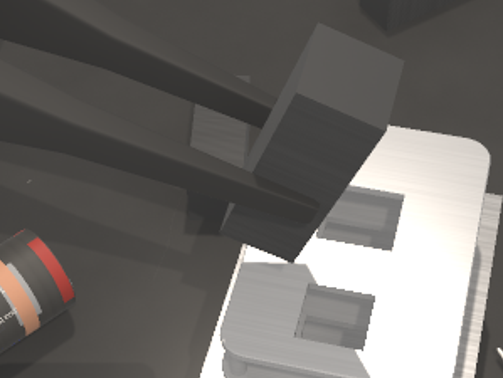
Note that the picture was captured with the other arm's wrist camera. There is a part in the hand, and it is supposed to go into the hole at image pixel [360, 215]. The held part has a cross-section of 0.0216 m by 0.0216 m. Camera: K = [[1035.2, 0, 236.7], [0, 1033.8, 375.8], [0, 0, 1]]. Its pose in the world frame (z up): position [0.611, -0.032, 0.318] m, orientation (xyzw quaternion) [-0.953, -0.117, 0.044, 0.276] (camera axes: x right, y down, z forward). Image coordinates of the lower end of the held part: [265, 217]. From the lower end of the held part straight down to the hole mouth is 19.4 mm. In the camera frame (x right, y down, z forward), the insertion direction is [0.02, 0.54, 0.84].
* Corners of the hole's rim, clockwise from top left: [330, 181], [404, 194], [392, 251], [315, 237]
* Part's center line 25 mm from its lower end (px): [296, 166]
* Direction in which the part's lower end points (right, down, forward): [-0.29, 0.38, 0.88]
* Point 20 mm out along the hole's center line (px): [366, 168]
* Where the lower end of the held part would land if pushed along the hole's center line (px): [265, 261]

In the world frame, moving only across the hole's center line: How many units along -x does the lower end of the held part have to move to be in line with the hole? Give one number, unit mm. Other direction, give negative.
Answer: -23

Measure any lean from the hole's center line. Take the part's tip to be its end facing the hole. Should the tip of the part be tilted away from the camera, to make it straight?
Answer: No

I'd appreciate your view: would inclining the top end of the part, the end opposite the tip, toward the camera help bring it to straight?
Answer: No

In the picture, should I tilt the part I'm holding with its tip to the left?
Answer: No

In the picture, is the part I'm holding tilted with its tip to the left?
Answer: Yes

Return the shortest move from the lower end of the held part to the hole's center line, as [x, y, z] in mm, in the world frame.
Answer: [23.4, 23.6, 0.0]

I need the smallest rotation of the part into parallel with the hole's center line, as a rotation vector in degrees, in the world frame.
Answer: [-4, -20, 0]

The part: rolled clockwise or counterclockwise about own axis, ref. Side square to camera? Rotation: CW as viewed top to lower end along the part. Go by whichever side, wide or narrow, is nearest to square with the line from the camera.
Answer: Counterclockwise

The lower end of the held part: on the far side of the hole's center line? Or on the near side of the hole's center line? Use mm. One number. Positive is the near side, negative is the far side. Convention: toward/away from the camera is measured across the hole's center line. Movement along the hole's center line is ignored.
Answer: +20

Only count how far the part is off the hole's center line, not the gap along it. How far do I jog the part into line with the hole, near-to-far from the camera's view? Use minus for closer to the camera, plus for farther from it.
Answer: +20 mm
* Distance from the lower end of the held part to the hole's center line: 33 mm
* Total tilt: 20°
